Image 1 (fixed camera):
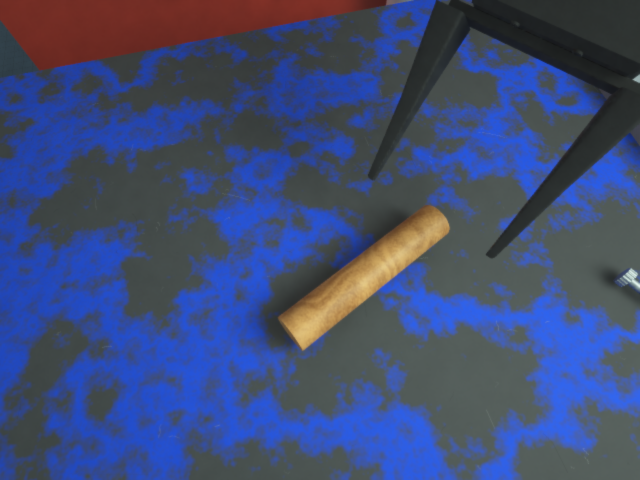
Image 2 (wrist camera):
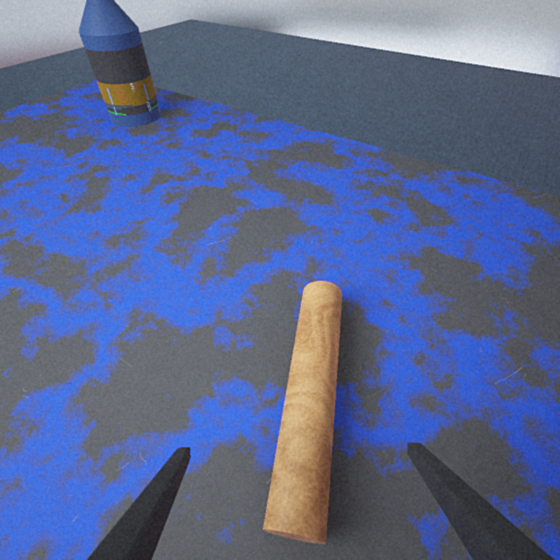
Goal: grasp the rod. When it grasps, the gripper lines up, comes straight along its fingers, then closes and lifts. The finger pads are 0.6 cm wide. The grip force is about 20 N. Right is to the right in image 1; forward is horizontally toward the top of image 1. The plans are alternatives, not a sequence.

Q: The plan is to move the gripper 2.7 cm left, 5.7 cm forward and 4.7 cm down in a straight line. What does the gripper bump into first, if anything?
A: The rod

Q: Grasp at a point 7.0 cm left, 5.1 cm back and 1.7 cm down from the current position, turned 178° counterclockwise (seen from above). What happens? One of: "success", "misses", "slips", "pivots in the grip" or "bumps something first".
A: misses

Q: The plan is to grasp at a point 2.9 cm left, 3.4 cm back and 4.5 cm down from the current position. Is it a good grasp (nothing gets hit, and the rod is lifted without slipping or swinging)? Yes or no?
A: Yes
